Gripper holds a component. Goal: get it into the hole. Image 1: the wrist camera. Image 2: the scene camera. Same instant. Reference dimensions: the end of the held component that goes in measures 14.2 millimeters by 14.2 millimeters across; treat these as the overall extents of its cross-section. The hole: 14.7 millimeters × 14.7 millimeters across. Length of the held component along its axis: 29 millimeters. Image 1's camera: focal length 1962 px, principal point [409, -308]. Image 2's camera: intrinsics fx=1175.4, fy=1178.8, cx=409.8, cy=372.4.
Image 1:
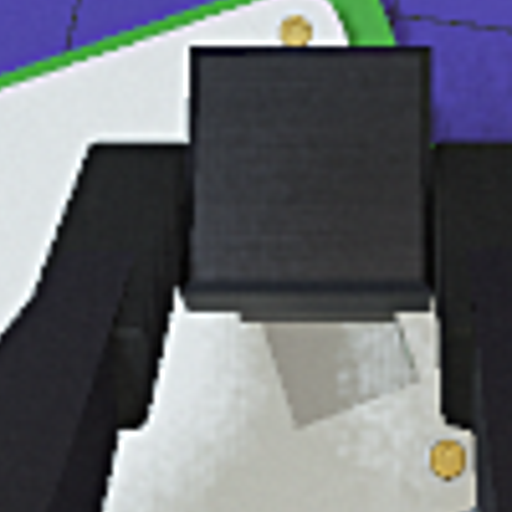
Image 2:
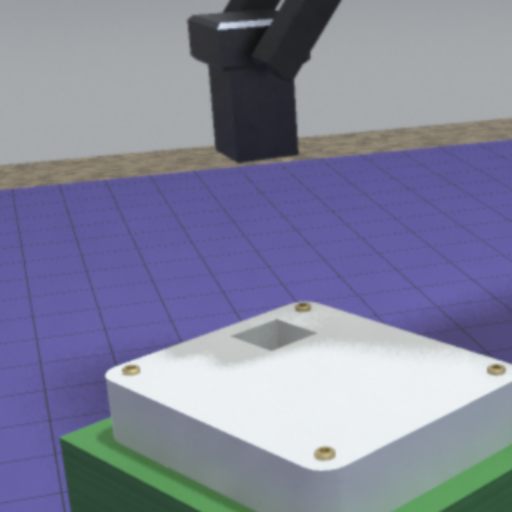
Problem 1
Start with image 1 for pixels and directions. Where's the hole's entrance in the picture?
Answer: [337, 341]

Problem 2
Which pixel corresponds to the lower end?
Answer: [319, 244]

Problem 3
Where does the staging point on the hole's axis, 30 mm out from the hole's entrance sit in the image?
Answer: [330, 287]

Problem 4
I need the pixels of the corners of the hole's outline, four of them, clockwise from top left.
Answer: [254, 301], [376, 255], [421, 381], [296, 430]

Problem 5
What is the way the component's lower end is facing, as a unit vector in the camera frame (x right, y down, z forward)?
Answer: [-0.01, 0.47, 0.88]

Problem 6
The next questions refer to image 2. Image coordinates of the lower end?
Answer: [256, 153]

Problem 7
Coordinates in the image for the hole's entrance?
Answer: [274, 334]

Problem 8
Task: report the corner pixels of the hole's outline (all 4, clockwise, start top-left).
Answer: [230, 336], [276, 319], [318, 333], [271, 351]

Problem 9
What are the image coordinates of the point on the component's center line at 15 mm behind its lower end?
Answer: [251, 84]

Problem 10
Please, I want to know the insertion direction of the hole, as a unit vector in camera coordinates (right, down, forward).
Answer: [0.02, 0.92, 0.40]

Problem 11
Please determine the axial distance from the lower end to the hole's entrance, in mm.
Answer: 43.4

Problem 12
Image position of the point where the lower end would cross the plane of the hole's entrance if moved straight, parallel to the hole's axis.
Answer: [269, 336]

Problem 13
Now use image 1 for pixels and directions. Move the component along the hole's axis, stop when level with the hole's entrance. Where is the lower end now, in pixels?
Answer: [331, 328]

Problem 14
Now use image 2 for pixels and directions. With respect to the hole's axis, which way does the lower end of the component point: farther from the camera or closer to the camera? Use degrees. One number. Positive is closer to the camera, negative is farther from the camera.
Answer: 0.0

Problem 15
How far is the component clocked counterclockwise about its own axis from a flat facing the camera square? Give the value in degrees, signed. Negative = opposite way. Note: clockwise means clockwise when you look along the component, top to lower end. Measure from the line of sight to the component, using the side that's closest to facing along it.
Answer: 19.9

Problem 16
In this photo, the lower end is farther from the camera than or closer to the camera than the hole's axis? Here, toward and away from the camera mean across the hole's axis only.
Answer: closer

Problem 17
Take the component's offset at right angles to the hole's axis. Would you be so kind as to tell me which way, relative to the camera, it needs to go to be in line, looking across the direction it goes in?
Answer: Away from the camera

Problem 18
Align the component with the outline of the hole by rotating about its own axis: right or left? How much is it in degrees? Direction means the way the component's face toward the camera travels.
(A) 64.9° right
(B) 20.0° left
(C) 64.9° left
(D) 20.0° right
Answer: D

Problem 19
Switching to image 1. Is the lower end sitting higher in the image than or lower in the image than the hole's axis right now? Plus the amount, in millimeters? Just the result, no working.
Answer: 1.3 mm higher

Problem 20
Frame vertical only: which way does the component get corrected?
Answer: Toward the bottom
